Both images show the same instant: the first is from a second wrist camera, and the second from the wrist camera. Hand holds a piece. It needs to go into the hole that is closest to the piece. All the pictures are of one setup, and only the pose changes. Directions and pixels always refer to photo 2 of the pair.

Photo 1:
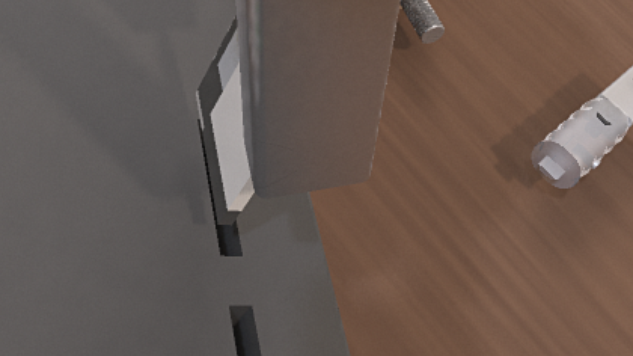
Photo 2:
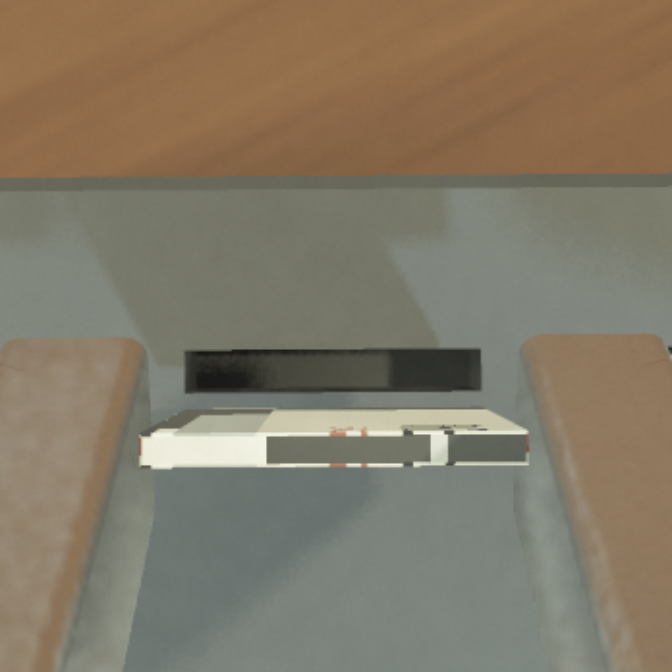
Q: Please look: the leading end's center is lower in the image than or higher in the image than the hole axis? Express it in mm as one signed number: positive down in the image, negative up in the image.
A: 3.9

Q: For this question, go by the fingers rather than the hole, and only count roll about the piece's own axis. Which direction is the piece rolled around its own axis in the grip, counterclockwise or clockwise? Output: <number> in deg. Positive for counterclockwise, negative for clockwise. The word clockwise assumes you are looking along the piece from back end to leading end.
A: 0

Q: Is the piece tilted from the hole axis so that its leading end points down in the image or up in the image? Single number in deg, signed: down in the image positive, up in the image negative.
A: 0

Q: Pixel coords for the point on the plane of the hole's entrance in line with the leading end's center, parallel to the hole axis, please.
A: (333, 416)

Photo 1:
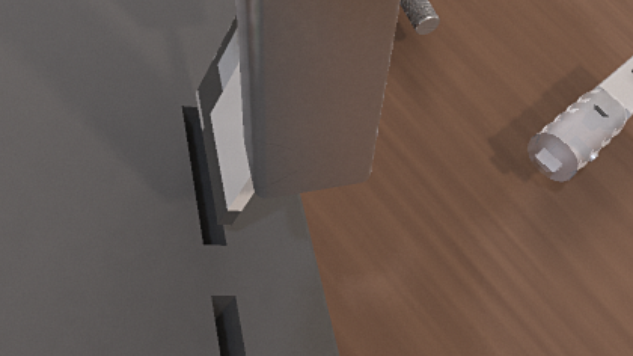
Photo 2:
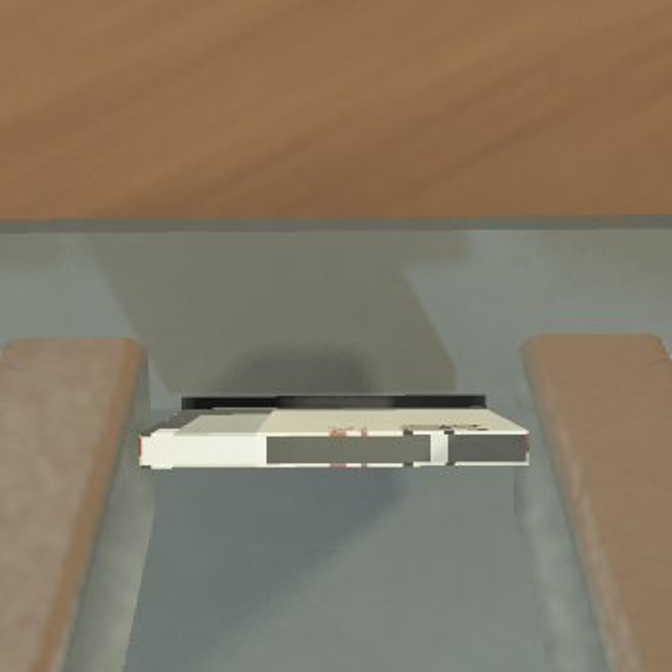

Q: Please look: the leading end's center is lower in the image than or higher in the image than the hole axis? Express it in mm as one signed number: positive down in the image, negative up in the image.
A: 0.0

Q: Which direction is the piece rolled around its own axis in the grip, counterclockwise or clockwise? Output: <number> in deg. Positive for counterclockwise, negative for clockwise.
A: 0

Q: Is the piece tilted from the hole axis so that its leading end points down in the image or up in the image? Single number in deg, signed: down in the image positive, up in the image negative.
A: 0

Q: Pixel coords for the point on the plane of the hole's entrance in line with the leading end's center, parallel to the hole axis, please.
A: (333, 418)

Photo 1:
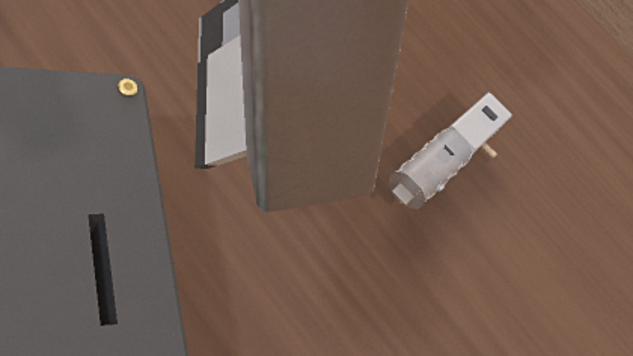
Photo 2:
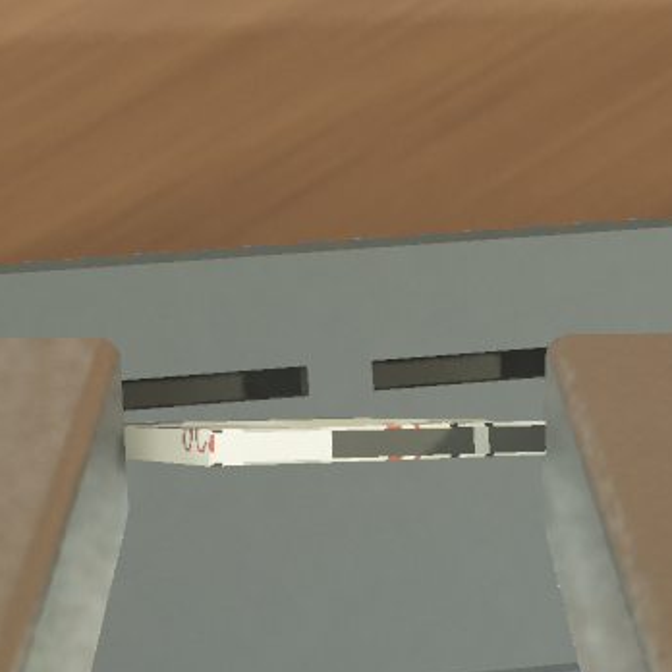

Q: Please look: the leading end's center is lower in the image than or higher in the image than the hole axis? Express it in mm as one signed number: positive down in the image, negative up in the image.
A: 2.1

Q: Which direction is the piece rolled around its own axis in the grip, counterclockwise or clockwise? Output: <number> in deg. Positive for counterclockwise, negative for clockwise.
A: 0

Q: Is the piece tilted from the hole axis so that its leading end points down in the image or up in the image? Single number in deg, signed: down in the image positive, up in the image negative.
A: 2

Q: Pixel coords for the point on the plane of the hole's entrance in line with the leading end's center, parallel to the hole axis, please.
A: (196, 406)

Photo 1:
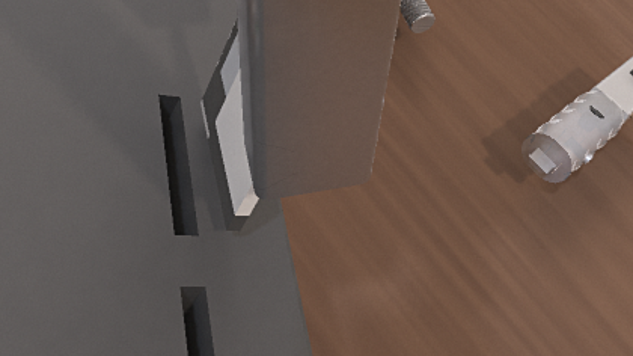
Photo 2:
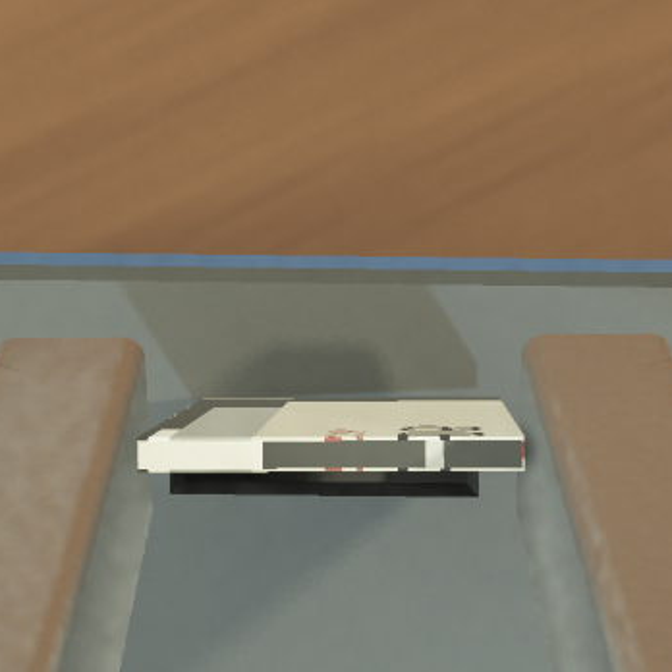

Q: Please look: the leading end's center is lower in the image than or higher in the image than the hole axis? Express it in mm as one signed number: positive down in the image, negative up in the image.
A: -5.3

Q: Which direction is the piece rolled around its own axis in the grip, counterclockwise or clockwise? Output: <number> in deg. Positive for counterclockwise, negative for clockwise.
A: 0

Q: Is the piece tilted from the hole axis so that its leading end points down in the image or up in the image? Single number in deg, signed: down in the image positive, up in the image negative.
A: -2

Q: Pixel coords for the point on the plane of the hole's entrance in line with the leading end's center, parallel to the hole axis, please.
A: (350, 408)

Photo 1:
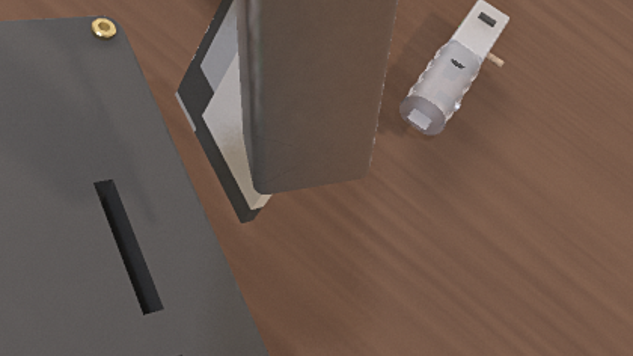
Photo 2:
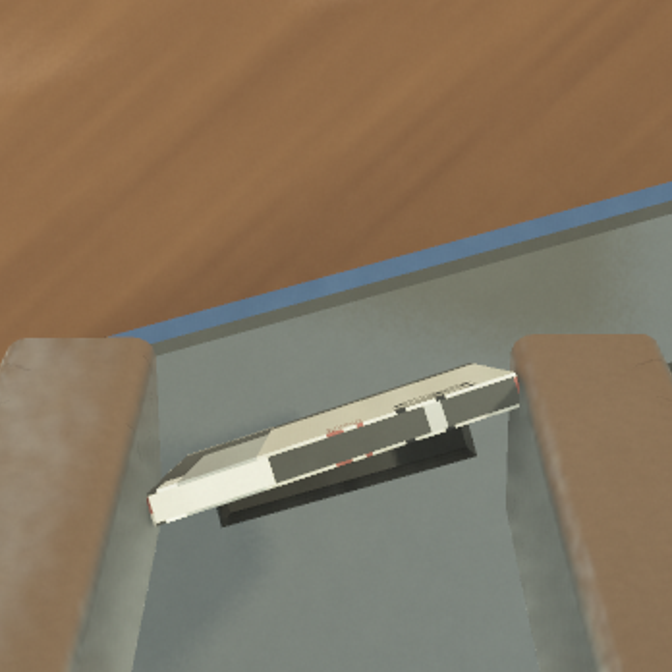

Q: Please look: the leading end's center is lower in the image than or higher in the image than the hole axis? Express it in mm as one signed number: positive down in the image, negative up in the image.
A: -6.4

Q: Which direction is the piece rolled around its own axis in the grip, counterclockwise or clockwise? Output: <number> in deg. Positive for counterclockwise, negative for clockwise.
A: 18

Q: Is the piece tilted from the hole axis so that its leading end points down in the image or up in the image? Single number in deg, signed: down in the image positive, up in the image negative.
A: 0

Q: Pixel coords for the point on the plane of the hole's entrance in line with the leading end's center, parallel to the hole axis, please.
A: (333, 406)
